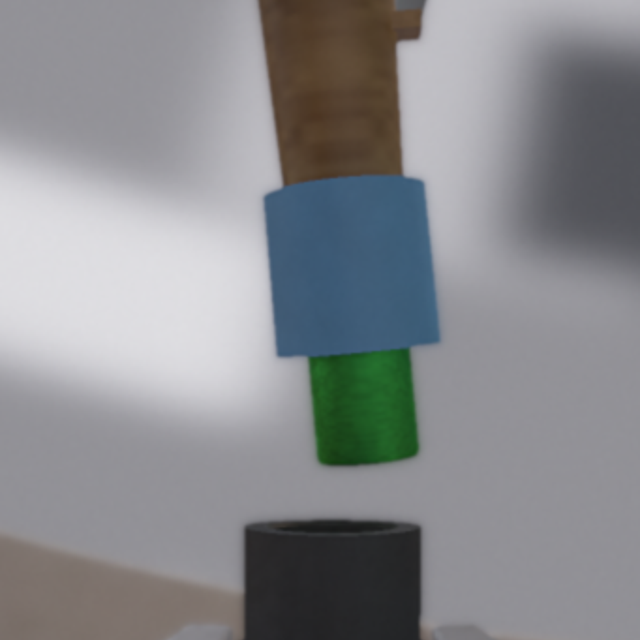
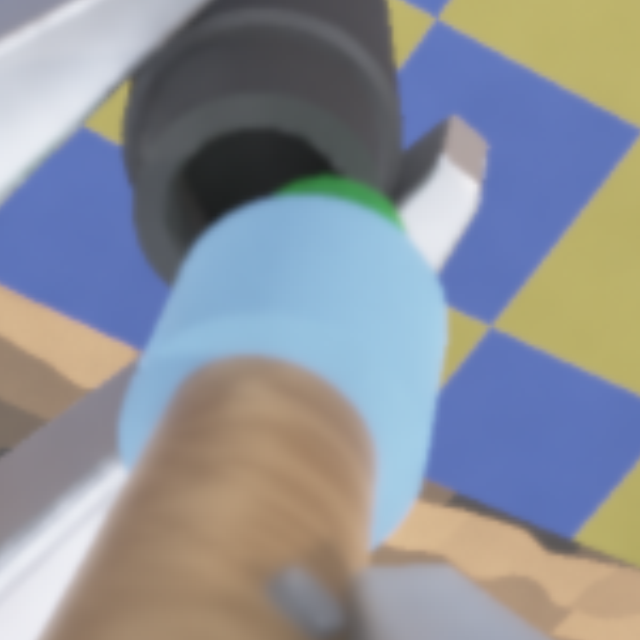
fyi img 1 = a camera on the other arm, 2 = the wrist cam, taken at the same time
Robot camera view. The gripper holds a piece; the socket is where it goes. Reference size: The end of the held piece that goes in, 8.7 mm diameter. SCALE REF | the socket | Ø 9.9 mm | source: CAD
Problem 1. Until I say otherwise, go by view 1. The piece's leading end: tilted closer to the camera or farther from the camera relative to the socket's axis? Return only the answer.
Farther
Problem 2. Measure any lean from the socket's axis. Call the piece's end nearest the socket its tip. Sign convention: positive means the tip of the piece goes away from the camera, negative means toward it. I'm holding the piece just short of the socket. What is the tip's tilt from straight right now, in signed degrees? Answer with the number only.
5
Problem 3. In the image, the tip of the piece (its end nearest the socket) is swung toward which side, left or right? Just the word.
right
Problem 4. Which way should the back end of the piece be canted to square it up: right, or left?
It should be canted right.
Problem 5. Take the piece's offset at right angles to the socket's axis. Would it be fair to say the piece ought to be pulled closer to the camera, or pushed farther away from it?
pulled
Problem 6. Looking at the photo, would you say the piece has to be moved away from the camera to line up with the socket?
No
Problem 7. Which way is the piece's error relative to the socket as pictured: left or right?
Right
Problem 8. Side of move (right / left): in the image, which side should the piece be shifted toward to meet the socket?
Left
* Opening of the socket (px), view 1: [332, 526]
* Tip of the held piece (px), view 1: [368, 459]
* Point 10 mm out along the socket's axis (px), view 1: [332, 403]
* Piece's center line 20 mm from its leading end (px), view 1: [346, 221]
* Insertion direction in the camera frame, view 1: [0.00, 0.97, -0.25]
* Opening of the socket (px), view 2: [258, 210]
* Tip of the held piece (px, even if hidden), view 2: [331, 247]
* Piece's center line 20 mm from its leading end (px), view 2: [279, 421]
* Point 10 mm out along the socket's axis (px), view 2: [254, 283]
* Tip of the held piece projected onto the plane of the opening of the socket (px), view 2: [330, 209]
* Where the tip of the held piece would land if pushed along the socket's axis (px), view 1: [368, 522]
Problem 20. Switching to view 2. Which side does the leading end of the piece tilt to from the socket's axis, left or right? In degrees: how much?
7° right
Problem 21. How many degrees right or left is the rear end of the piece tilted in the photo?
7° left.
